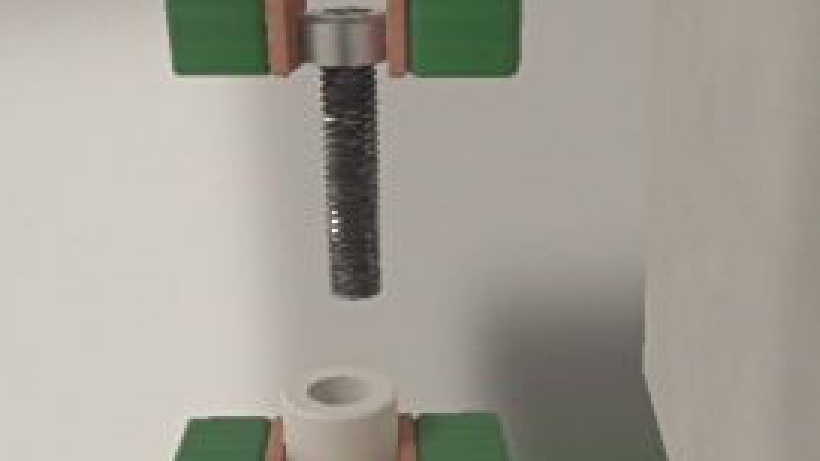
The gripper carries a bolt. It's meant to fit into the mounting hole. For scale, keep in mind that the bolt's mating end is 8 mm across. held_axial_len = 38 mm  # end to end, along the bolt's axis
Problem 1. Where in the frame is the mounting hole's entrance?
[339, 390]
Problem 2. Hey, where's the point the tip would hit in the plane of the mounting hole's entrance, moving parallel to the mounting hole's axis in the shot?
[357, 358]
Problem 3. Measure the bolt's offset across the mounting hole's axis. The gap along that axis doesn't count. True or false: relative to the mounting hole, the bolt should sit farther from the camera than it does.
False
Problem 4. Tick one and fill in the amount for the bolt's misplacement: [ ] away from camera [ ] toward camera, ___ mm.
Away from camera, 10.3 mm
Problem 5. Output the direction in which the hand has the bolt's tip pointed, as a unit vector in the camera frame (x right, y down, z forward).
[0.02, 0.88, 0.48]
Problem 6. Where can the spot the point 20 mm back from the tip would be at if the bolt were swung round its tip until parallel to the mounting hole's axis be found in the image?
[350, 153]
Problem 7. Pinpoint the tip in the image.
[355, 292]
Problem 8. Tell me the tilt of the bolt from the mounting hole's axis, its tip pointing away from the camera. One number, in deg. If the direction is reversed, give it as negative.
0
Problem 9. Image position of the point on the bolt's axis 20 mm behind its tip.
[350, 153]
